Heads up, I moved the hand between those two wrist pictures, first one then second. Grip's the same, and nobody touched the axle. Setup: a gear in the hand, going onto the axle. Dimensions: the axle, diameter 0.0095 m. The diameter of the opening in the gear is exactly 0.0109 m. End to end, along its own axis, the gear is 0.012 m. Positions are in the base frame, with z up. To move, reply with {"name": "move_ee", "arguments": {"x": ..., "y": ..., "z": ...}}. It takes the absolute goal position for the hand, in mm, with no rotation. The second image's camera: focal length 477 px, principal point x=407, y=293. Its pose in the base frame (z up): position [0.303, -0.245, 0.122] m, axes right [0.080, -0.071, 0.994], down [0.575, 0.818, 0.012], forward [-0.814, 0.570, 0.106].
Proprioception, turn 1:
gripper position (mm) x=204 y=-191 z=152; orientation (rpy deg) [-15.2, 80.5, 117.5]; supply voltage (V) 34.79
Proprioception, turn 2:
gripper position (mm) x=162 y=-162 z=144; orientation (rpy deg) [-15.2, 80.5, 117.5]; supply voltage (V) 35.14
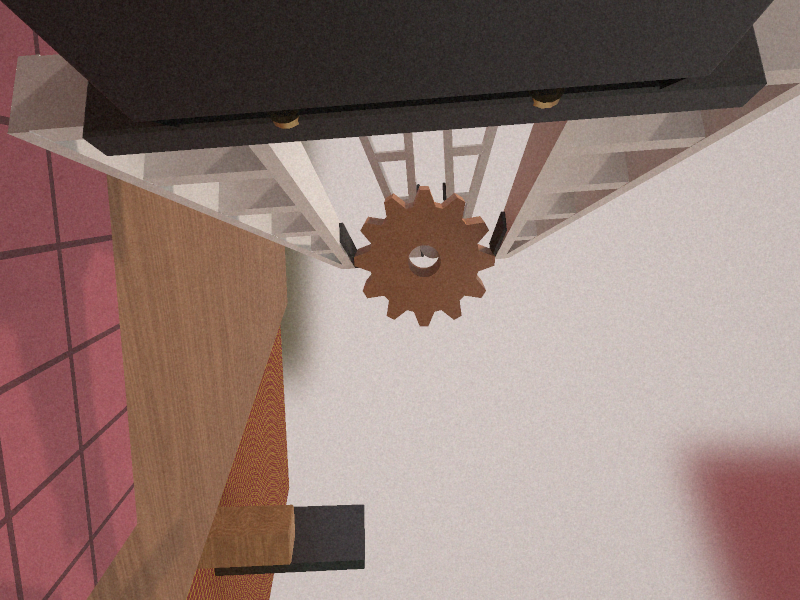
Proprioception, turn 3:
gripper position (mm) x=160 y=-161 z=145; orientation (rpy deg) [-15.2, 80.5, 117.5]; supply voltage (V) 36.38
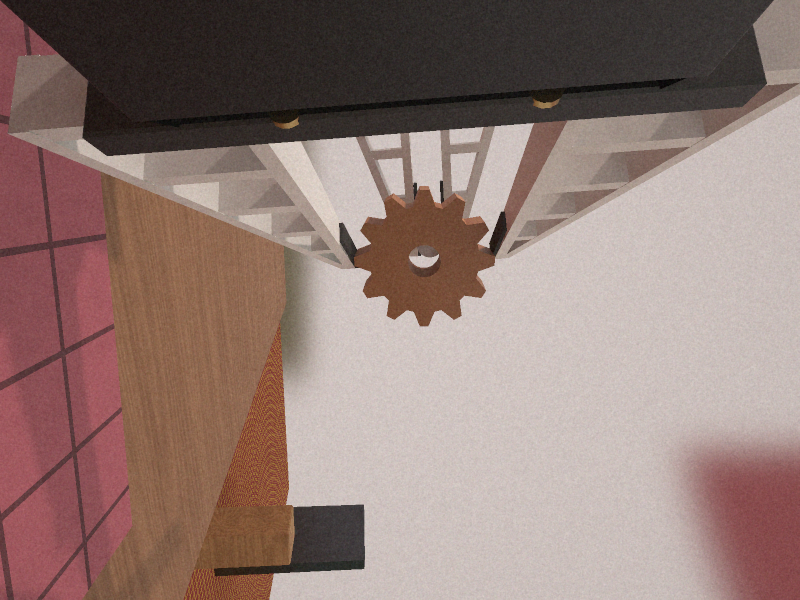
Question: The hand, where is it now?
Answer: x=160 y=-161 z=145
